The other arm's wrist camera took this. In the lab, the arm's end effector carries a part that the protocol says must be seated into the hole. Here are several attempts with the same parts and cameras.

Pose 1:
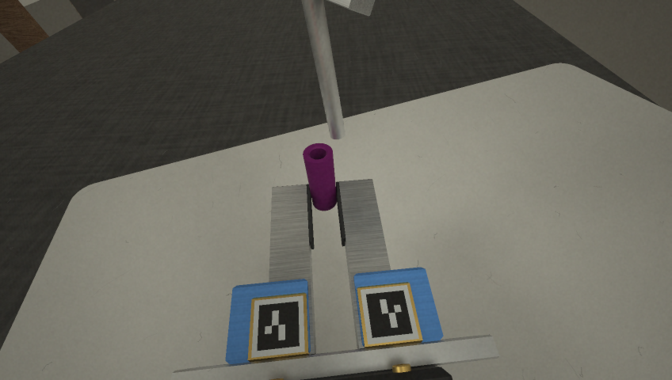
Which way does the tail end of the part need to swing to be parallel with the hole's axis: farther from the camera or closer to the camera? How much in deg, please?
6° closer
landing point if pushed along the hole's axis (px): [338, 137]

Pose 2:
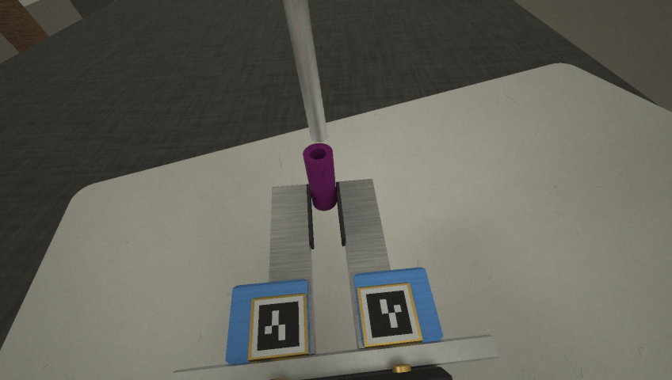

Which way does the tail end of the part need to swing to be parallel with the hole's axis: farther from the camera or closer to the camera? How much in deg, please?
4° closer
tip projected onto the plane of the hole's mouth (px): [321, 151]

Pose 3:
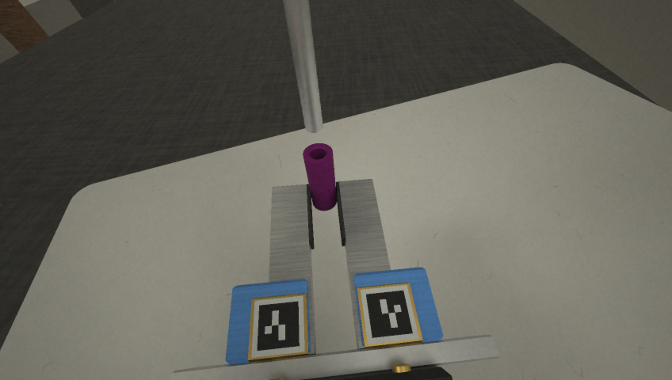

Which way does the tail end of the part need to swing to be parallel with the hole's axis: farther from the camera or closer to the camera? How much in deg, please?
0°
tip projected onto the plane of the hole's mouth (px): [317, 152]

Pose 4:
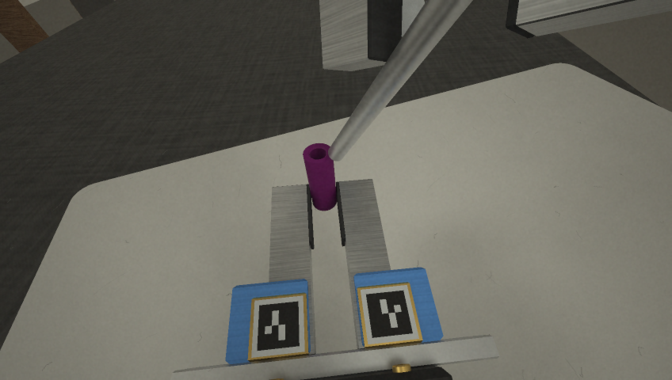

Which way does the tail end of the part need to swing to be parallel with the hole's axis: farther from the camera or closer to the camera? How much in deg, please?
24° farther
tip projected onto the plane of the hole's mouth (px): [335, 157]

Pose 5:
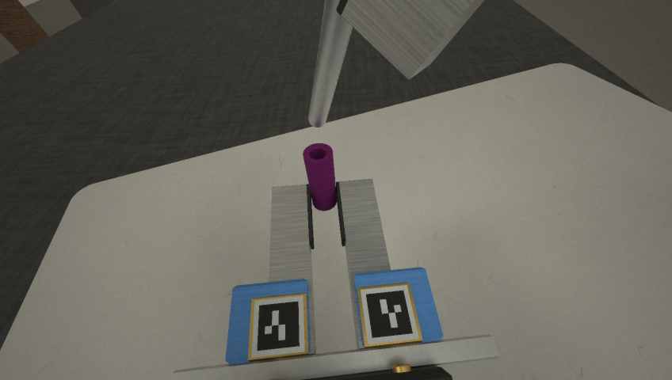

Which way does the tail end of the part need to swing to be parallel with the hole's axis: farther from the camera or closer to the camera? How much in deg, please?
30° farther
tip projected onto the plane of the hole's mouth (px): [321, 150]

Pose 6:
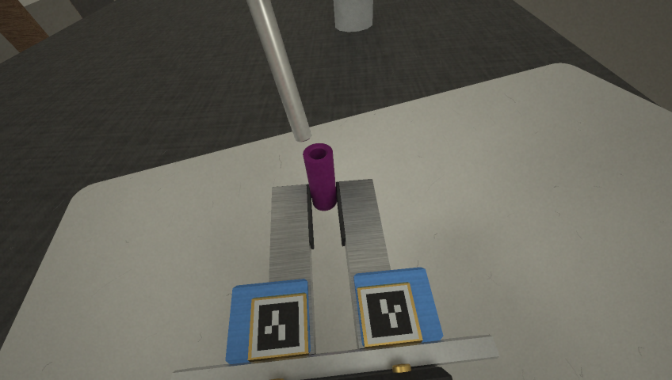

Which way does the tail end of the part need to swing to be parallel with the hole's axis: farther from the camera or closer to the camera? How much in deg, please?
14° closer
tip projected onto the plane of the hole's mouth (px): [306, 153]

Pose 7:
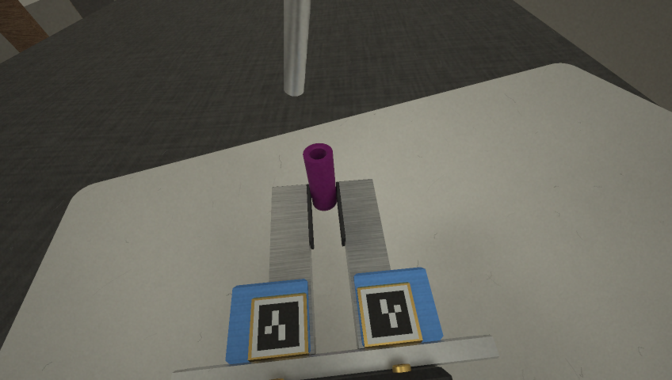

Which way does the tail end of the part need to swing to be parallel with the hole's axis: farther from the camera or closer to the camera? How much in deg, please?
11° farther
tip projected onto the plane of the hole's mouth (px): [305, 153]

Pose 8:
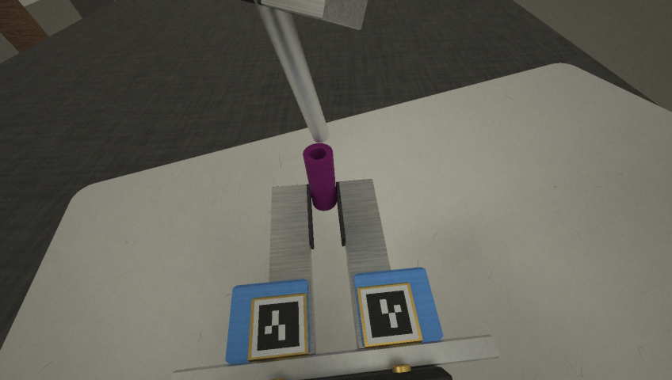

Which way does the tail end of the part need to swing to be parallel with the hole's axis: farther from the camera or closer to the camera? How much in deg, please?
18° farther
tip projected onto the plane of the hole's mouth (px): [323, 151]
